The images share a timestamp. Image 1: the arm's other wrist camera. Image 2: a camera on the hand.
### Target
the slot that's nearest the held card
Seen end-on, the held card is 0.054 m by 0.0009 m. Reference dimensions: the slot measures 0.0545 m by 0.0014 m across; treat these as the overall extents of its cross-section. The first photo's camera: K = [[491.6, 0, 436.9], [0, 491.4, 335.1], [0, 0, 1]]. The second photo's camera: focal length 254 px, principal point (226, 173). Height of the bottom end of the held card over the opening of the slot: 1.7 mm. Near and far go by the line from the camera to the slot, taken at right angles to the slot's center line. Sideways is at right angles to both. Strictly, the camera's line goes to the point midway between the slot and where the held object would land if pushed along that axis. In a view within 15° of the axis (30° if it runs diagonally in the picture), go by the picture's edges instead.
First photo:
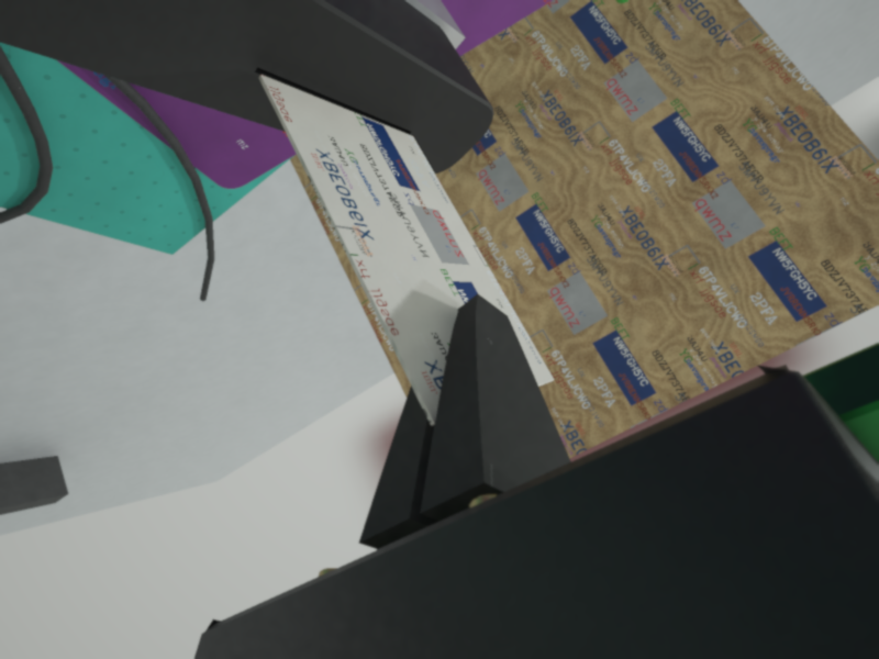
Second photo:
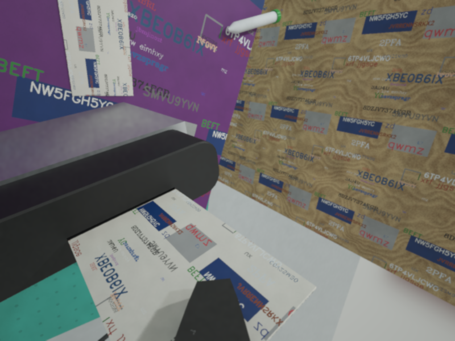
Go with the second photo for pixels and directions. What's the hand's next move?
It's lined up and straight, so slide it straight in.
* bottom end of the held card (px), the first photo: (348, 111)
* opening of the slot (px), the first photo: (346, 106)
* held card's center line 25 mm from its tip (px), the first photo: (388, 184)
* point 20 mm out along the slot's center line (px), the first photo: (377, 164)
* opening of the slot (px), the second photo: (127, 211)
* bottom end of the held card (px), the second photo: (128, 212)
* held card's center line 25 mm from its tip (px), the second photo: (150, 237)
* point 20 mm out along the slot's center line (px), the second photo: (144, 229)
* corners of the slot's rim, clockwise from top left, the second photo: (68, 237), (173, 187), (173, 190), (69, 239)
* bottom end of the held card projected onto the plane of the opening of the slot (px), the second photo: (126, 211)
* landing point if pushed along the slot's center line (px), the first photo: (345, 106)
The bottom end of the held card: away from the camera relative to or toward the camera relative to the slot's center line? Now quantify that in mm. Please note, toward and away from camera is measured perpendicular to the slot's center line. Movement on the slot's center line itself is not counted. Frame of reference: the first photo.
0 mm
